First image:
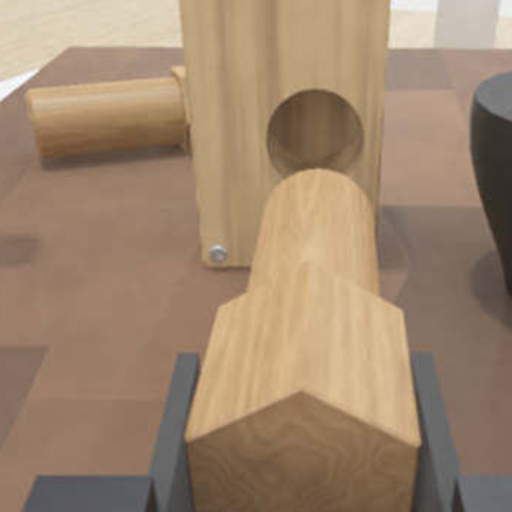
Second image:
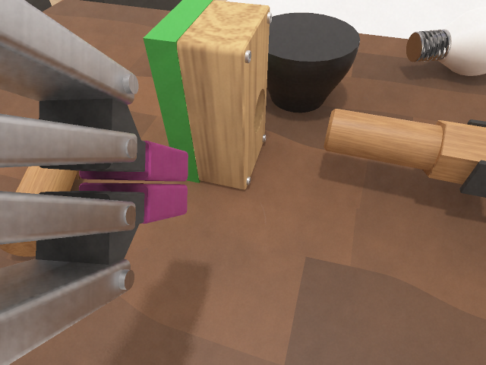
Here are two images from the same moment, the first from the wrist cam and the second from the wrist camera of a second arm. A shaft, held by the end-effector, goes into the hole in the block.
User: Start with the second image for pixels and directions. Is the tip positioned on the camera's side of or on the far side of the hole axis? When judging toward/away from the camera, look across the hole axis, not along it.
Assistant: Far side

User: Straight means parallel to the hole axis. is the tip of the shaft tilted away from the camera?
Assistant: yes
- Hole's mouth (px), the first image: (315,141)
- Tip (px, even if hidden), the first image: (318,221)
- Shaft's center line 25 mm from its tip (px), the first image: (315,264)
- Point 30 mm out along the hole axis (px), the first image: (316,177)
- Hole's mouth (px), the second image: (259,111)
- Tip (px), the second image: (327,129)
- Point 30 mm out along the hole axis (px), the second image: (305,118)
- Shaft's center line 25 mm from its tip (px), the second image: (368,136)
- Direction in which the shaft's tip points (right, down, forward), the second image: [-0.95, -0.22, 0.23]
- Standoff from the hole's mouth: 45 mm
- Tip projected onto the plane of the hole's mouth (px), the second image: (259,118)
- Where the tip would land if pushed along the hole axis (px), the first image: (315,161)

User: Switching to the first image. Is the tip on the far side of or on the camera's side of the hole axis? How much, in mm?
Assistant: 6 mm to the far side
